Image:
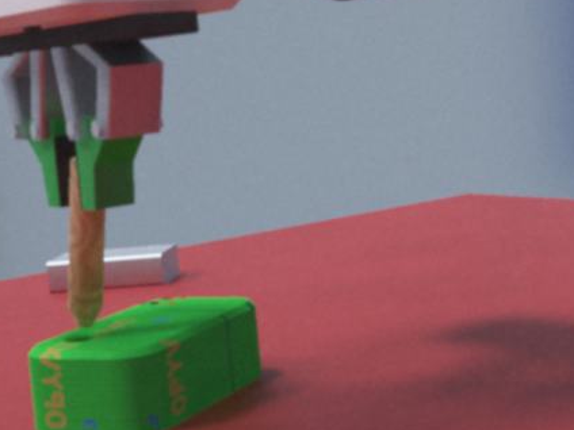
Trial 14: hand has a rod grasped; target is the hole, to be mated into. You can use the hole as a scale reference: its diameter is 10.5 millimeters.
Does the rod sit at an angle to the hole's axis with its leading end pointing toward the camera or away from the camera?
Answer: away

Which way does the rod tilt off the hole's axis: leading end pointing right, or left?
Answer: left

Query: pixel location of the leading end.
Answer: (85, 324)

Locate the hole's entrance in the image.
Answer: (84, 337)

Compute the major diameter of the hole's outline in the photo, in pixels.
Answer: 36 px

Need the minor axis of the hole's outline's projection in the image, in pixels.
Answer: 7 px

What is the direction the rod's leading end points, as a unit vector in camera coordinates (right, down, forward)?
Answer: [-0.09, 0.96, 0.27]

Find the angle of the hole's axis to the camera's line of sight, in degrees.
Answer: 79°

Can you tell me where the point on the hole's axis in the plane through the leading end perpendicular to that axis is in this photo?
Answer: (83, 325)

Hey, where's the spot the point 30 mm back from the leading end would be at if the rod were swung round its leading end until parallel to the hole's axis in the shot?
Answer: (75, 226)

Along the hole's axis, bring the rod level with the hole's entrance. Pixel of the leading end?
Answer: (86, 336)
